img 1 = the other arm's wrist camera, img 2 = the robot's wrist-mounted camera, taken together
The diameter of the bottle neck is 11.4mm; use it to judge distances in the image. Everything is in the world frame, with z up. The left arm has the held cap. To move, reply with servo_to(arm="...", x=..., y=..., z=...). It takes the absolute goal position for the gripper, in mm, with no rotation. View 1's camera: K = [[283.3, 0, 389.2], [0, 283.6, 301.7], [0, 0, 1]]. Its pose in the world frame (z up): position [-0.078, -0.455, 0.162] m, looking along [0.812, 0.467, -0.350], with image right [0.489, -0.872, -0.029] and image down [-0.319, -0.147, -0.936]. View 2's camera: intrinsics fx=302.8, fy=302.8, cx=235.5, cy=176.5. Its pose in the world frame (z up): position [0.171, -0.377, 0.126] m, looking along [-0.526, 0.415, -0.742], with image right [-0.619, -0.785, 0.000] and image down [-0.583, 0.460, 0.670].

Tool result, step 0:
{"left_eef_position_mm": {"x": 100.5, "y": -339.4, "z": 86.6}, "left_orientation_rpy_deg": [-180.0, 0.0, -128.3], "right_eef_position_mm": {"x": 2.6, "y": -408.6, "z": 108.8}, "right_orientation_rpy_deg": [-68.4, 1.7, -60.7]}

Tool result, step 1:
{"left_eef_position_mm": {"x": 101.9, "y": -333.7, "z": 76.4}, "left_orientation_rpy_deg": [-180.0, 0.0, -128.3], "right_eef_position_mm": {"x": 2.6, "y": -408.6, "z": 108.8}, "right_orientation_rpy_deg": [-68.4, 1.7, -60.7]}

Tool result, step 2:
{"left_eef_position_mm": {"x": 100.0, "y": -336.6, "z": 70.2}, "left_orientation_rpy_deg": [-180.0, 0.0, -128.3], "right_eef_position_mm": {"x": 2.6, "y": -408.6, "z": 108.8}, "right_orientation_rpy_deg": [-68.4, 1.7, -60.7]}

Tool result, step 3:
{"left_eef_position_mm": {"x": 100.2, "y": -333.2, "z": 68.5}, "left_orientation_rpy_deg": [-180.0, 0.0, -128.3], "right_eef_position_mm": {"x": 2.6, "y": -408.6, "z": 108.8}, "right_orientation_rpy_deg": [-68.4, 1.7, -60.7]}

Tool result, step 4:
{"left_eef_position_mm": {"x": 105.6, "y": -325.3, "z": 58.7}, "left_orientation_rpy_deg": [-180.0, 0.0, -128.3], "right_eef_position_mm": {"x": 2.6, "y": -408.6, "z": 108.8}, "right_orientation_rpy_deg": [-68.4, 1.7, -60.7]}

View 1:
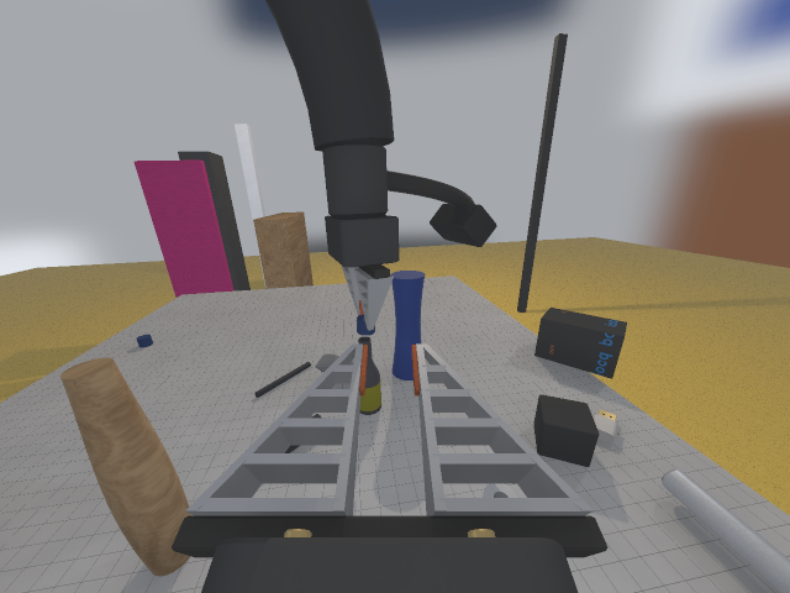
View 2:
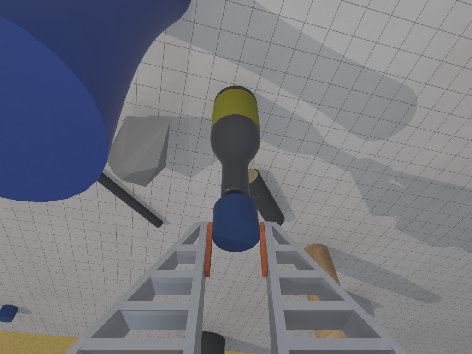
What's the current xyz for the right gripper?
{"x": 2.6, "y": -408.6, "z": 108.8}
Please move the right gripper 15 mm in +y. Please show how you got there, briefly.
Now at {"x": 2.6, "y": -408.6, "z": 108.8}
Move by {"x": 0.0, "y": 15.0, "z": 0.0}
x: 2.6 + 0.0 = 2.6
y: -408.6 + 15.0 = -393.6
z: 108.8 + 0.0 = 108.8
=> servo_to(arm="right", x=2.6, y=-393.6, z=108.8)
